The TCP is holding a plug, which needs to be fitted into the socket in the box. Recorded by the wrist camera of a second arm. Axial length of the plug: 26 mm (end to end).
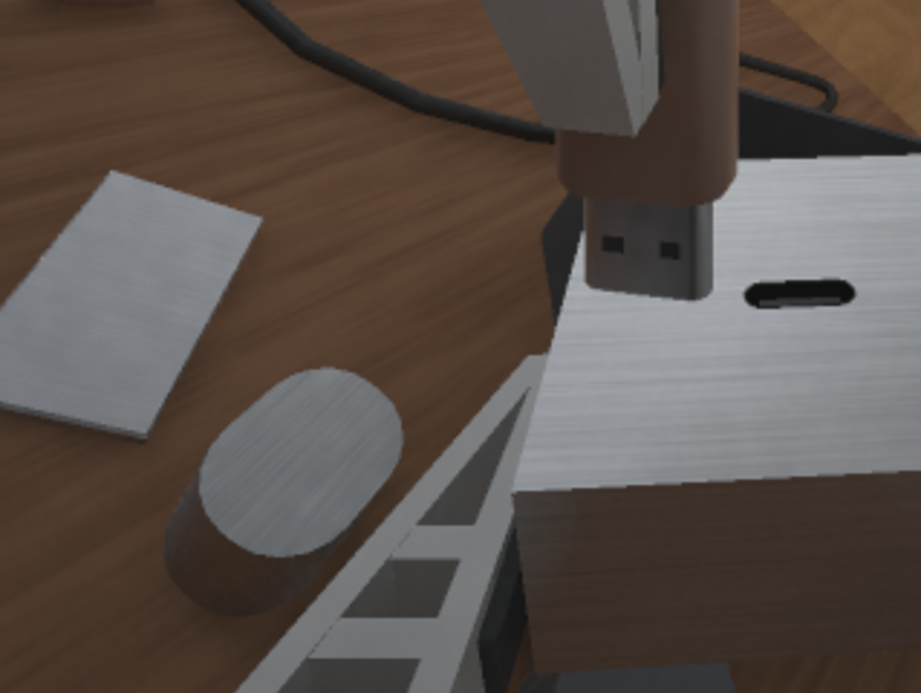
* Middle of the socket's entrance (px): (799, 293)
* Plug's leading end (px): (648, 287)
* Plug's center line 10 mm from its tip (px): (647, 135)
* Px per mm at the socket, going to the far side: 8.3
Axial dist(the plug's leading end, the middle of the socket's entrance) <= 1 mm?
No
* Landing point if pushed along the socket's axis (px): (656, 417)
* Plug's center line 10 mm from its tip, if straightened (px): (639, 147)
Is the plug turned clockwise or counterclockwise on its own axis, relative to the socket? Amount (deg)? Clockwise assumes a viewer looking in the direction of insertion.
Clockwise, 14 degrees
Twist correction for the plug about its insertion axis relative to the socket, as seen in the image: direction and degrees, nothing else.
counterclockwise 14°
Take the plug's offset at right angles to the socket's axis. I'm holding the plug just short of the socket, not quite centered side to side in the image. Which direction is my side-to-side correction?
Rightward.
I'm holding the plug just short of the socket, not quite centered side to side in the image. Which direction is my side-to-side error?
Leftward.
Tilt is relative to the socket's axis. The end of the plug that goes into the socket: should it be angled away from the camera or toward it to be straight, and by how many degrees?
Away from the camera, 9°
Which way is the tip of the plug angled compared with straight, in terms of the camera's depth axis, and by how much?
Toward the camera, 9°
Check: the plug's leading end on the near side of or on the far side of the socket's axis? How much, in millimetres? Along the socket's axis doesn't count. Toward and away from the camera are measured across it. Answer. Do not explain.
Near side, 11.7 mm
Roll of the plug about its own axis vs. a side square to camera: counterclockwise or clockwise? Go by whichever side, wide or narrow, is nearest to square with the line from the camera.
Clockwise
